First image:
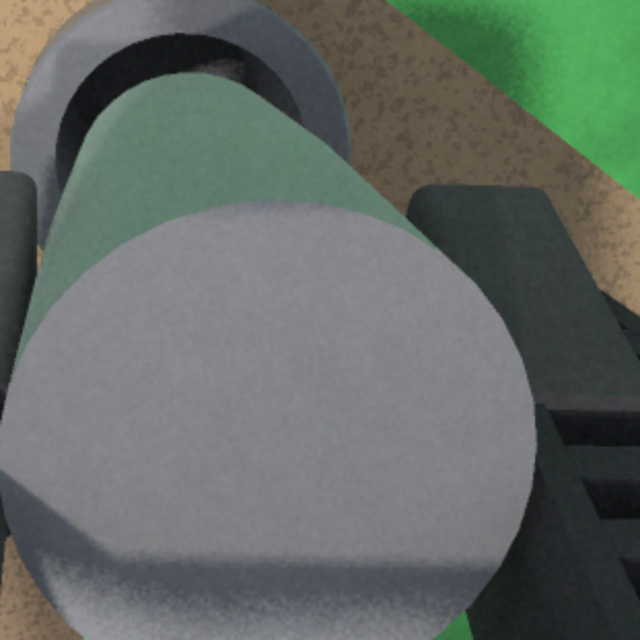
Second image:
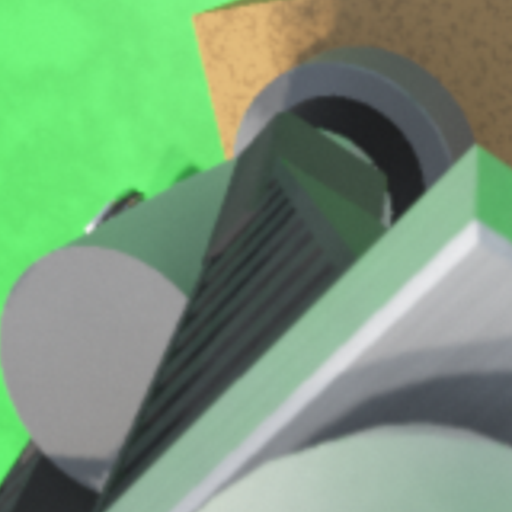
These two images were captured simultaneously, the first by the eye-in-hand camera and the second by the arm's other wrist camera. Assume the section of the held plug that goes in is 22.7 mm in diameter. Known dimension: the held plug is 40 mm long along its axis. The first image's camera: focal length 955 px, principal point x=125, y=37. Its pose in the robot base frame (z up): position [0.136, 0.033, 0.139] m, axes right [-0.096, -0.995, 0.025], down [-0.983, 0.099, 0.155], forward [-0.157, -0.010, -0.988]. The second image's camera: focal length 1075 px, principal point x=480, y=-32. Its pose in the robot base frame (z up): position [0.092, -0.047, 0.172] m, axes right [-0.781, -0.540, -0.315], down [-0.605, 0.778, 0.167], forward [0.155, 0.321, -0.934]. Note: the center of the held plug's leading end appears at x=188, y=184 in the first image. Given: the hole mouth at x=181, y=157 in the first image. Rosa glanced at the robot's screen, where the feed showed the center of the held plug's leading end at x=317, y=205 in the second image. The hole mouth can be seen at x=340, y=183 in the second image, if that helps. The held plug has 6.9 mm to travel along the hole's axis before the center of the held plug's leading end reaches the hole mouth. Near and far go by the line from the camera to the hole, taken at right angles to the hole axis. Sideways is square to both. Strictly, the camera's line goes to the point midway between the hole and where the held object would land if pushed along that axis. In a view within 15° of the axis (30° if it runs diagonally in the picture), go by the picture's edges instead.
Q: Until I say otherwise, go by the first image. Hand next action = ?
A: It's lined up and straight, so guide it straight in.
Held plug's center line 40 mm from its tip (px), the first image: x=268, y=458
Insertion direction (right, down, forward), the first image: [-0.03, -0.15, 0.99]
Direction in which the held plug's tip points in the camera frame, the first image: [-0.02, -0.15, 0.99]
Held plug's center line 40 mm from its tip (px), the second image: x=110, y=375
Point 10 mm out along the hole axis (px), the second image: x=304, y=212
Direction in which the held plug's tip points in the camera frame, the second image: [0.32, -0.17, 0.93]
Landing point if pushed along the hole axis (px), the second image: x=342, y=185
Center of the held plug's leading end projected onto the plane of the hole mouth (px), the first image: x=181, y=161
